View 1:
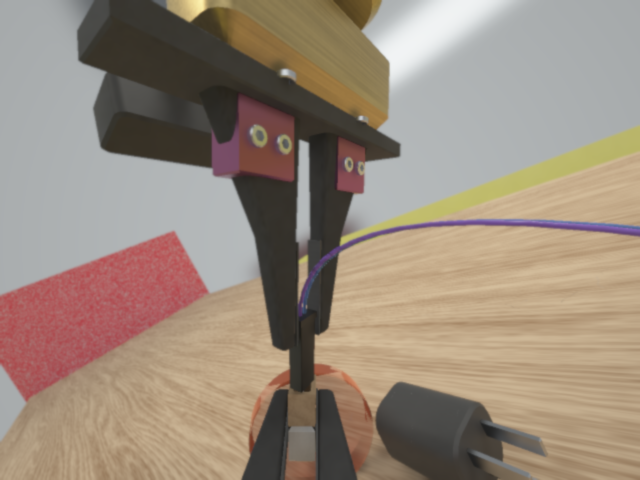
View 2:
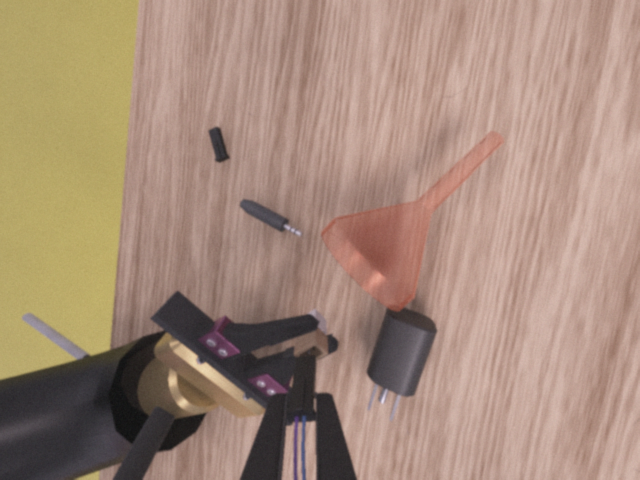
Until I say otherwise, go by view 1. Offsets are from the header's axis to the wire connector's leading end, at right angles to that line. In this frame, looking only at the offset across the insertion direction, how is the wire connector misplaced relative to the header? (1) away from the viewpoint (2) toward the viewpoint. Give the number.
2

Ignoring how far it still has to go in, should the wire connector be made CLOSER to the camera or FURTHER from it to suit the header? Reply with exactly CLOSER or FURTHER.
FURTHER

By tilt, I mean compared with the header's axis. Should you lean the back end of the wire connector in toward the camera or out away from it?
away

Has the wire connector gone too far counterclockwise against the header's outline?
No

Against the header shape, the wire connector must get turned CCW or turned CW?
CCW

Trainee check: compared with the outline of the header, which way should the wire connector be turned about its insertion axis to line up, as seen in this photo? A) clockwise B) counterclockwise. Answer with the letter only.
B

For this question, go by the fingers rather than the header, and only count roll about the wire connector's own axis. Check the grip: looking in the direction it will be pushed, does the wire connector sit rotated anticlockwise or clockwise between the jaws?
It sits rotated anticlockwise between the jaws.

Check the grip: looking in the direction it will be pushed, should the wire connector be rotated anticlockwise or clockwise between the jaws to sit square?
It should be rotated clockwise between the jaws.
